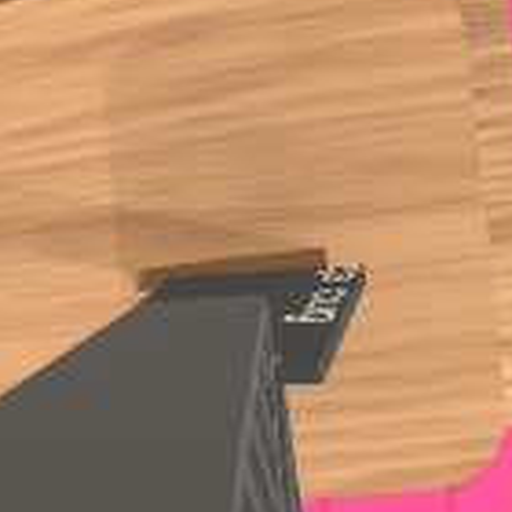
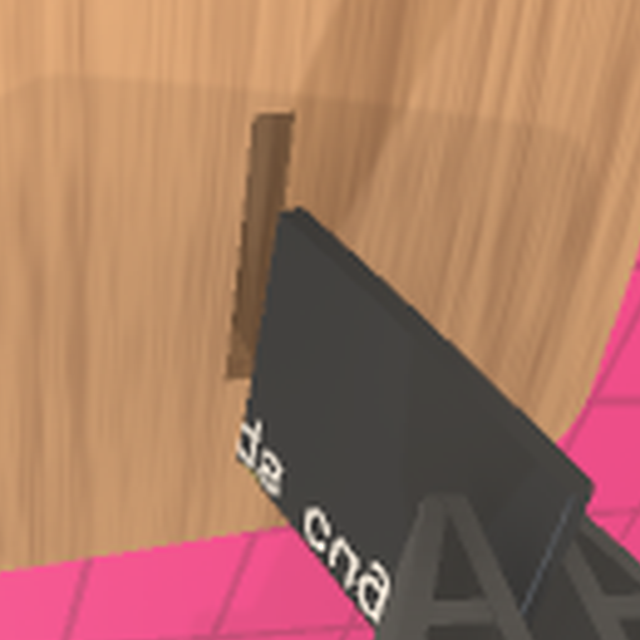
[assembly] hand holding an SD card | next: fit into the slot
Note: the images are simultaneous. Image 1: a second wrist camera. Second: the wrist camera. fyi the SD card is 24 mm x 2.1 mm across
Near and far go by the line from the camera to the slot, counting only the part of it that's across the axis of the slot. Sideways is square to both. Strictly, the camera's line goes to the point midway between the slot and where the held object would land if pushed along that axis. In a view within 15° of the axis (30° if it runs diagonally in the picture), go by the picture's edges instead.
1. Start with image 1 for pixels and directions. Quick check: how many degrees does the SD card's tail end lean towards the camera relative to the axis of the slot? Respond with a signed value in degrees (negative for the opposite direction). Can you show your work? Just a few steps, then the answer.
Leading end at (266, 278)
10 mm back along its center line: (246, 303)
If it were straight, that would be at (251, 321)
The difference has a component of 14.0 px nearer to the camera
At about 7.75 px/mm, that's 14.0 / 7.75 = 1.8 mm
Its tail end leans asin(1.8 / 10) = 10° that way, so its leading end points further from the camera
=> 10

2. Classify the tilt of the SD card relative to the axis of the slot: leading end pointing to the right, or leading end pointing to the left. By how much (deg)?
Right, 7°

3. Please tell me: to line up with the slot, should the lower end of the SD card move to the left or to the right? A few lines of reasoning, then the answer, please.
Leading end at (266, 278), slot at (227, 270)
Gap along the axis ≈ 3.5 mm
Pushed straight in, it lands at (270, 265)
Its miss has a component of 38.6 px to the right
Scale that way ≈ 8.13 px/mm
Offset = 38.6 / 8.13 = 4.7 mm
=> Left

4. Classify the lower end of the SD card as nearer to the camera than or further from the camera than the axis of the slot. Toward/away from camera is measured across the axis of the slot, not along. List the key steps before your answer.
Image 1: leading end at (266, 278), slot at (227, 270)
Image 2: leading end at (266, 339), slot at (258, 255)
Let g be the gap along the axis, d the offset away from image 1's camera, and s the offset to the right in image 1
s ≈ 4.7 mm
In image 1 it looks -0.9 mm out along the axis: 0.5 g + 0.86 d - 0.03 s = -0.9
In image 2 it looks 5.9 mm out along the axis: 0.66 g - 0.66 d + 0.36 s = 5.9
Solving: g = 3.5 mm, d = -2.9 mm
=> Nearer
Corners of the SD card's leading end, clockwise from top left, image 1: (170, 276), (365, 264), (366, 281), (172, 292)
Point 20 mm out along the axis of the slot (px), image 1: (190, 358)
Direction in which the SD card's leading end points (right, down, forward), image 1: [0.08, -0.28, 0.96]
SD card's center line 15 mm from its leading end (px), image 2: (378, 460)
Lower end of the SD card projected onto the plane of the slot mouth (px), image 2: (252, 312)

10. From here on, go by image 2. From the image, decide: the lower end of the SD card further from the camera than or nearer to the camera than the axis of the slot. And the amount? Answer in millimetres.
Further, 4.9 mm

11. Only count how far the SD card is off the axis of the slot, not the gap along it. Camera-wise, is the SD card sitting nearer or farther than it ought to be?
farther
